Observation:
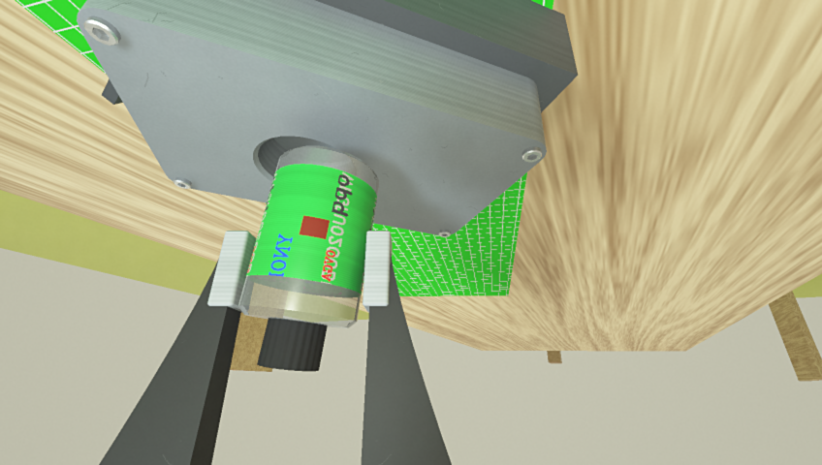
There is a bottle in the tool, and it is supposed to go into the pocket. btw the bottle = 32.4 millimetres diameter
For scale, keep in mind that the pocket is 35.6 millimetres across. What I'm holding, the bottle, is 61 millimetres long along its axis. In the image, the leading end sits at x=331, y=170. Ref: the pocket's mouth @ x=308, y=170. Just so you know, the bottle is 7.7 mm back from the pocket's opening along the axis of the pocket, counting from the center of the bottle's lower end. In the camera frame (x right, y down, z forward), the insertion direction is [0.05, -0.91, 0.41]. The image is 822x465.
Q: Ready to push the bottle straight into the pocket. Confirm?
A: No. Swing the bottle's rear end 6.4 deg towards the camera, pivoting on its leading end. Move the bottle 7.6 mm left and 15.5 mm away from the camera. Then push it straight in.
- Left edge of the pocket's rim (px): x=257, y=159
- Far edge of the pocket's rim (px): x=305, y=193
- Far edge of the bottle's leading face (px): x=327, y=187
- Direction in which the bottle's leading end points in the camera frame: [0.11, -0.94, 0.32]
